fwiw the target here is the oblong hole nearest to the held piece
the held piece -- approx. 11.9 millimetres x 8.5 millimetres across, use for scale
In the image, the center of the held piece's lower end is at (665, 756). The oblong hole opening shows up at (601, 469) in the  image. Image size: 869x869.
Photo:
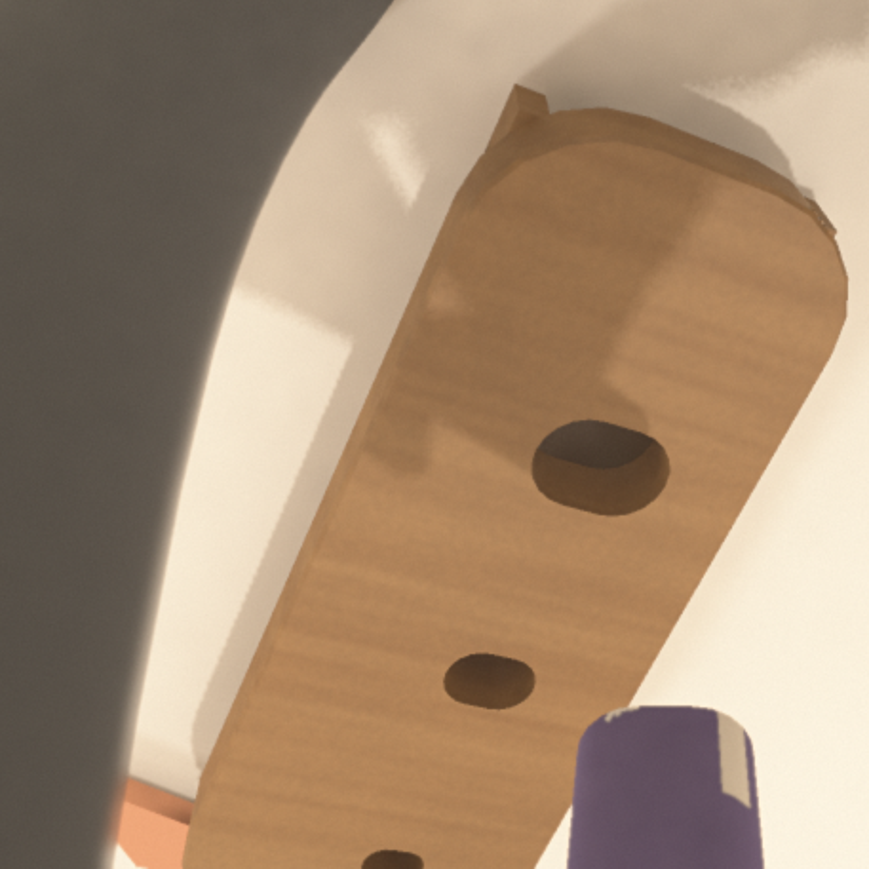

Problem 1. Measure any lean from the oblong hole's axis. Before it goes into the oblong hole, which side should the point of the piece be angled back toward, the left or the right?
It should be angled back toward the left.
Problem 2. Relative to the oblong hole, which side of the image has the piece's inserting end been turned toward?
Right
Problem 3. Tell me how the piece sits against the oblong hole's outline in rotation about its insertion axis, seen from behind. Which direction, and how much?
Counterclockwise, 25 degrees
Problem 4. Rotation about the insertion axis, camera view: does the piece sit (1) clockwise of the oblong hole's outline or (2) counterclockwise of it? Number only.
2
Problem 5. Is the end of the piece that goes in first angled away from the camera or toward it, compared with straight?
away
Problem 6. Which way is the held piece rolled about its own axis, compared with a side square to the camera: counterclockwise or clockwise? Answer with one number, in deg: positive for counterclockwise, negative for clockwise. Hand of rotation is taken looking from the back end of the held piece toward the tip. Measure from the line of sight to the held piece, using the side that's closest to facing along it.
0
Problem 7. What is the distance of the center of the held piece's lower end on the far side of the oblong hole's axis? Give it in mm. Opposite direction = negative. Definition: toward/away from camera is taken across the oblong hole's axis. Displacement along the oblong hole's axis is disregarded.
1.3
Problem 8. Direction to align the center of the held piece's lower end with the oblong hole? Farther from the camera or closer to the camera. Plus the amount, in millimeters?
Closer, 1.3 mm
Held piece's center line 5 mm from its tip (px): (665, 820)
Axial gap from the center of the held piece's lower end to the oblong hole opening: 29.6 mm
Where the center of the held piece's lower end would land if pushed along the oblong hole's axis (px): (608, 479)
